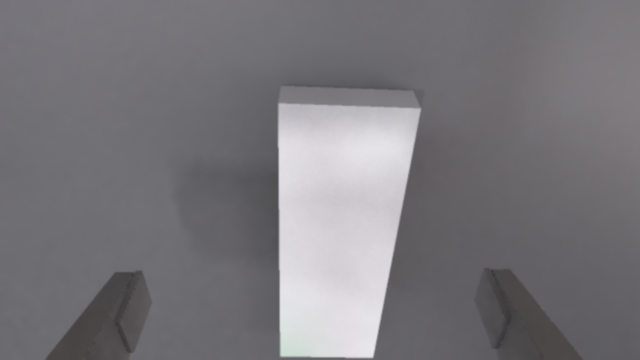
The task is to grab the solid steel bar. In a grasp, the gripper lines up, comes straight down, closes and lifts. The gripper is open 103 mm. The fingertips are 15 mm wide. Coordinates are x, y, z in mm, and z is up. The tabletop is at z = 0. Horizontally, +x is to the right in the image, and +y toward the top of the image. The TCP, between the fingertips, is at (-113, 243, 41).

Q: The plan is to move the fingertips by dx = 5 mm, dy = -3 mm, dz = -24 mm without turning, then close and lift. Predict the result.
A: The fingers miss it, and close on air.

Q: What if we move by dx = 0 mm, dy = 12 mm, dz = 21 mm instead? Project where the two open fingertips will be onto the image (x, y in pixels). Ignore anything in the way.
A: (113, 316) and (511, 312)

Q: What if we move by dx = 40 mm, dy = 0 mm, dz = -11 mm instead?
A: (280, 259) and (588, 257)
